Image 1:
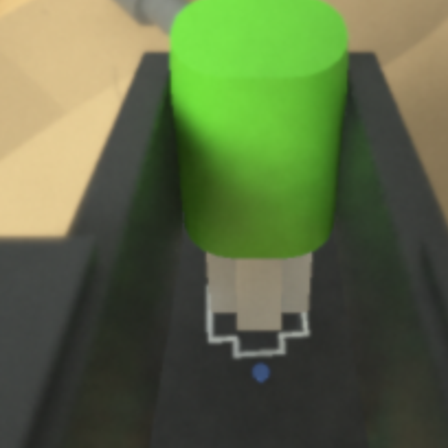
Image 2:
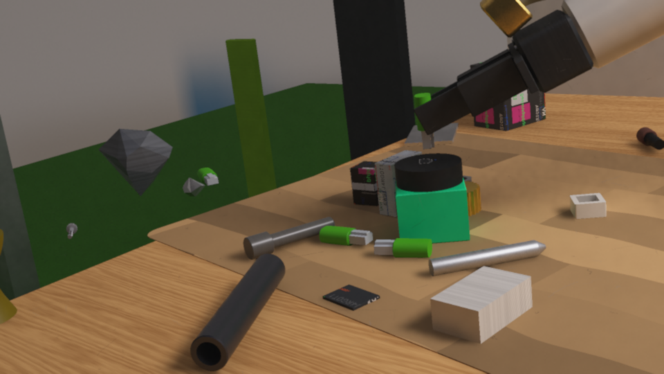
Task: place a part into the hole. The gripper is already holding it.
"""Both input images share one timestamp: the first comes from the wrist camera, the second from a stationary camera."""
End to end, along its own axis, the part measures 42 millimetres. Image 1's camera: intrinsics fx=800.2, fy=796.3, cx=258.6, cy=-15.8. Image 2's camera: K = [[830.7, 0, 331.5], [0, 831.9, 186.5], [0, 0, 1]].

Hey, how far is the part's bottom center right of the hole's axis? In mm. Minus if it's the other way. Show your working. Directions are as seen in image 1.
Bottom at (259, 289), hole at (256, 310)
Gap along the axis ≈ 10.9 mm
Pushed straight in, it lands at (259, 334)
Its miss has a component of 2.7 px right
Scale that way ≈ 7.54 px/mm
Offset = 2.7 / 7.54 = 0.4 mm
Answer: 0.4

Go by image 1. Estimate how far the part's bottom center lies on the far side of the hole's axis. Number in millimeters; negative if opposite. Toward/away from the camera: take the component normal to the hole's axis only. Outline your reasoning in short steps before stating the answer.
Image 1: bottom at (259, 289), hole at (256, 310)
Image 2: bottom at (427, 147), hole at (424, 161)
Let g be the gap along the axis, d the offset away from image 1's camera, and s the offset to the right in image 1
s ≈ 0.4 mm
In image 1 it looks 2.4 mm out along the axis: 0.5 g + 0.87 d = 2.4
In image 2 it looks 10.5 mm out along the axis: 0.97 g + 0.01 d + 0.26 s = 10.5
Solving: g = 10.8 mm, d = -3.4 mm
Answer: -3.4

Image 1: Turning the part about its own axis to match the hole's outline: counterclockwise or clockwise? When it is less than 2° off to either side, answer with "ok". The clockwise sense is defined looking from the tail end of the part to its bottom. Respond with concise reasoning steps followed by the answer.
Across its bottom, its midline runs from (211, 289) to (306, 289)
Matched to the hole, that would run from (211, 291) to (306, 286)
So it's rolled about 4° clockwise
Answer: Counterclockwise

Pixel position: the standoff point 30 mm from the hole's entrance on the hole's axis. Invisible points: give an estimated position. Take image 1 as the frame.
(254, 166)

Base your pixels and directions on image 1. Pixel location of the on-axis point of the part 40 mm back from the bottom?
(259, 44)

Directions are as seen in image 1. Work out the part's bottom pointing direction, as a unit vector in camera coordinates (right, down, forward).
[0.00, 0.80, 0.60]

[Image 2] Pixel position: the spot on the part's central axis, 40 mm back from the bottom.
(422, 97)

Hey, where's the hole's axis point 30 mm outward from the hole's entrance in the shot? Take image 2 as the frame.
(421, 123)

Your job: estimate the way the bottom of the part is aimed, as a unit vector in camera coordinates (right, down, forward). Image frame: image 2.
[0.13, 0.95, 0.27]

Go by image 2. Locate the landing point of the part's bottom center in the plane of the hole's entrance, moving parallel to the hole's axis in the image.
(428, 160)

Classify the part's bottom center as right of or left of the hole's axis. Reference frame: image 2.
Right

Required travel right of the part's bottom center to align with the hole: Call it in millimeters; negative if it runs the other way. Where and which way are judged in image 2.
-3.4
